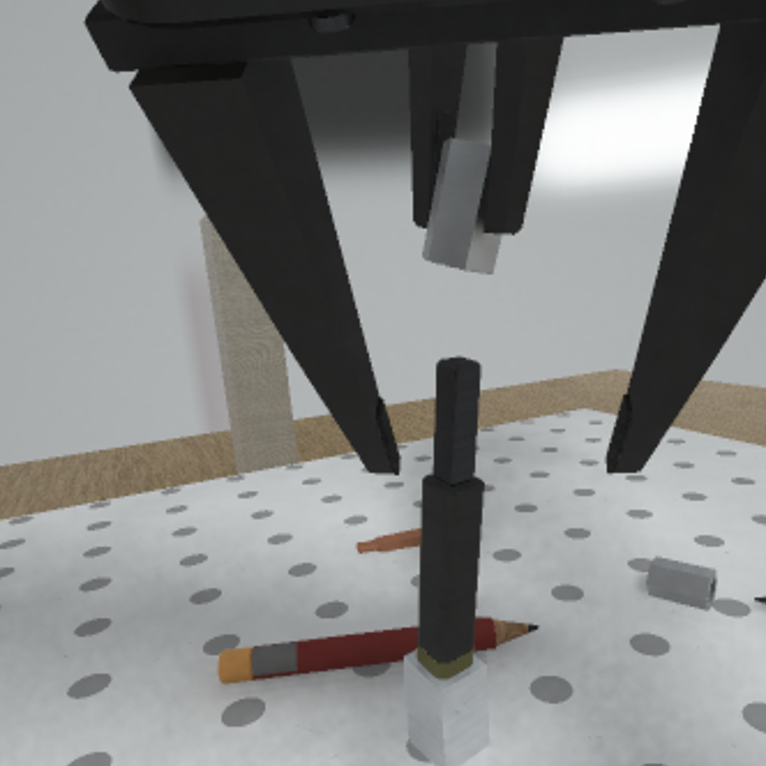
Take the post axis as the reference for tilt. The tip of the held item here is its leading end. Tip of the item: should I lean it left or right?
Right.

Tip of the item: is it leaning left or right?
Left.

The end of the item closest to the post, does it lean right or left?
It leans left.

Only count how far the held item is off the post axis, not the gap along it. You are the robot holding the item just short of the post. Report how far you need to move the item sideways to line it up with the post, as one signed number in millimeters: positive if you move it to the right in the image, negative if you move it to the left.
+2 mm
